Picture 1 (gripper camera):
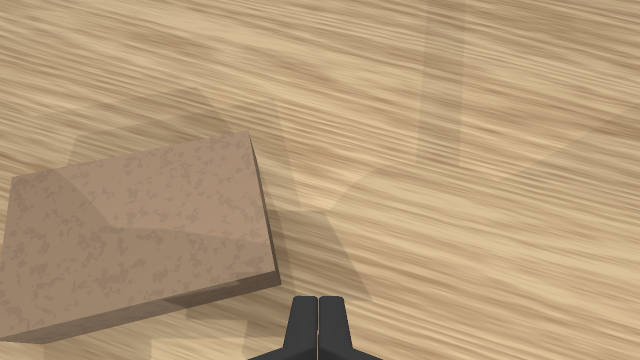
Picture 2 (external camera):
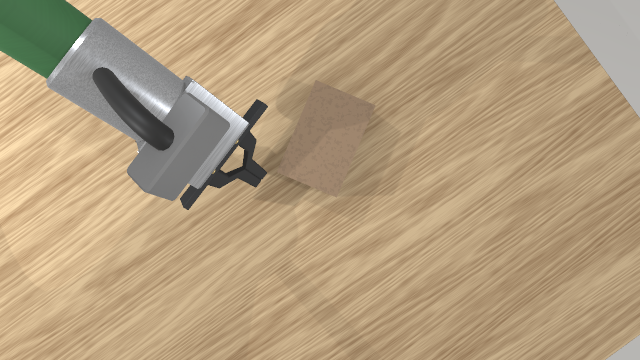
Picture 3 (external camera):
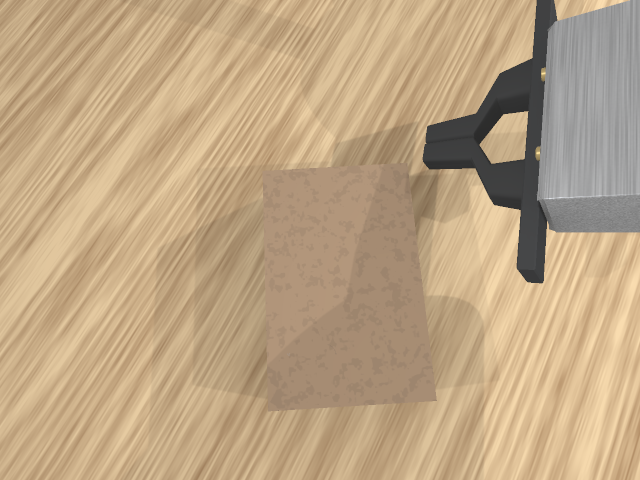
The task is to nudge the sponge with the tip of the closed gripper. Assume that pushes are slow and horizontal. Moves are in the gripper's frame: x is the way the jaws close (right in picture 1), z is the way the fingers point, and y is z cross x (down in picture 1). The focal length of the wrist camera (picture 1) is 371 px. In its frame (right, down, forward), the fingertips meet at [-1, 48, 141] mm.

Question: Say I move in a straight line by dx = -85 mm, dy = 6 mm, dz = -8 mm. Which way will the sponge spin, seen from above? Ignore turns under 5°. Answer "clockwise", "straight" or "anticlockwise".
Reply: straight

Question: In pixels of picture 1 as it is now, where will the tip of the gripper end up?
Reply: [88, 330]
